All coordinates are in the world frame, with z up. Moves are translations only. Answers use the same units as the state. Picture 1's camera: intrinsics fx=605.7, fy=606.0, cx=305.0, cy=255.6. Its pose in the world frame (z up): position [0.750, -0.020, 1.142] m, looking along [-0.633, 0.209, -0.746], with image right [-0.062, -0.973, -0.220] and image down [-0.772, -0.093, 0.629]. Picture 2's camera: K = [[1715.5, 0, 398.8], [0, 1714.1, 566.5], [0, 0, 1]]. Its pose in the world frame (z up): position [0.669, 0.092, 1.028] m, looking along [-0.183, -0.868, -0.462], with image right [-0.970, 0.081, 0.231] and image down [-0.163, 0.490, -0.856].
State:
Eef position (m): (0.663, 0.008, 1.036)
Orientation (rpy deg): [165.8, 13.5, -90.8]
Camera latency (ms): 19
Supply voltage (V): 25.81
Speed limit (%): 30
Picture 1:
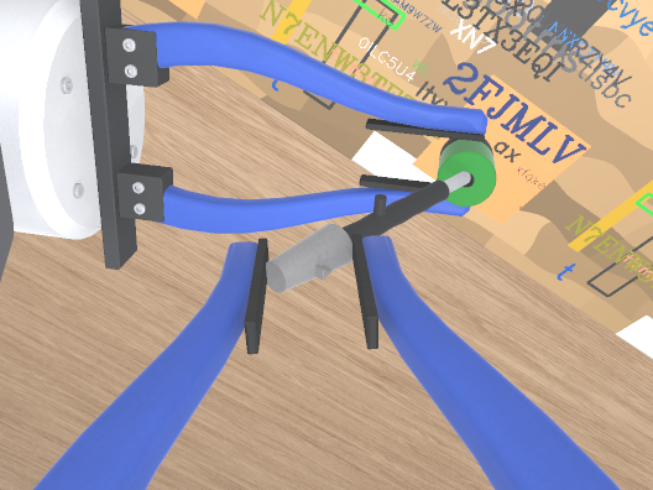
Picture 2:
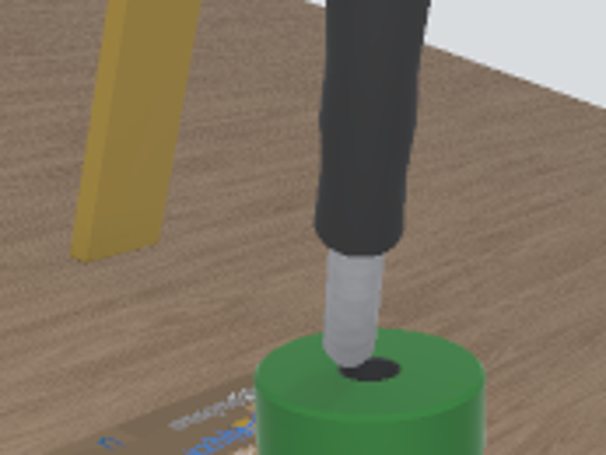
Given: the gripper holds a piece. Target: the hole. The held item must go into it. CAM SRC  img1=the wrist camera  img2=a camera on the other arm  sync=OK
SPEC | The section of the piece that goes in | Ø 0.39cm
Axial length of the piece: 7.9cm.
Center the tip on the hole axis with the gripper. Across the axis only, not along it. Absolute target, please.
(0.661, 0.008, 1.036)
